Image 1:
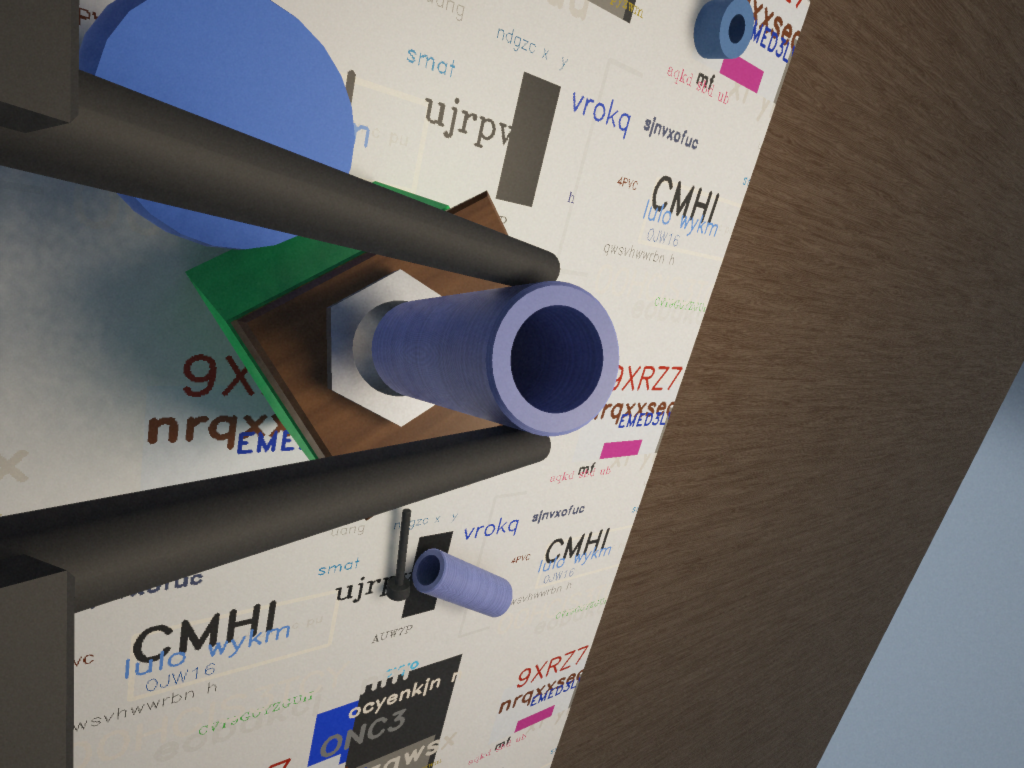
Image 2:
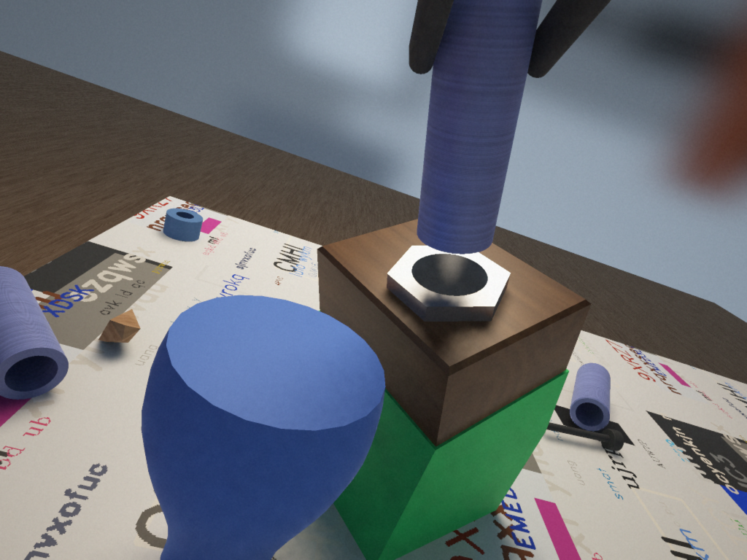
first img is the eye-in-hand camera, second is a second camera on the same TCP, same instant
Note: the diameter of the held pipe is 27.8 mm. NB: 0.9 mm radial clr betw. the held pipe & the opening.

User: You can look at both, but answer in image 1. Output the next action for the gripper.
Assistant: It's lined up and straight, so push it straight in.
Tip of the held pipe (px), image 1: (419, 349)
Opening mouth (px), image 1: (400, 348)
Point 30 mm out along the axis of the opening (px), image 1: (434, 351)
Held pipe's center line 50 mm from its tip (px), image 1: (495, 354)
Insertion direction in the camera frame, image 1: [-0.45, -0.07, 0.89]
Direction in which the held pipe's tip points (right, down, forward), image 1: [-0.46, -0.07, 0.89]
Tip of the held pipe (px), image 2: (454, 234)
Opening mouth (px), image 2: (449, 273)
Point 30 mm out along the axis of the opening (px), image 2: (460, 202)
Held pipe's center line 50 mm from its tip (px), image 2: (476, 91)
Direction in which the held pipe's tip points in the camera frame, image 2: [-0.03, 0.82, 0.57]
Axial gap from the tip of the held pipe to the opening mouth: 17 mm
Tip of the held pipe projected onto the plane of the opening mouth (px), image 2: (448, 272)
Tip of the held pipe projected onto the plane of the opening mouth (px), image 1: (402, 348)
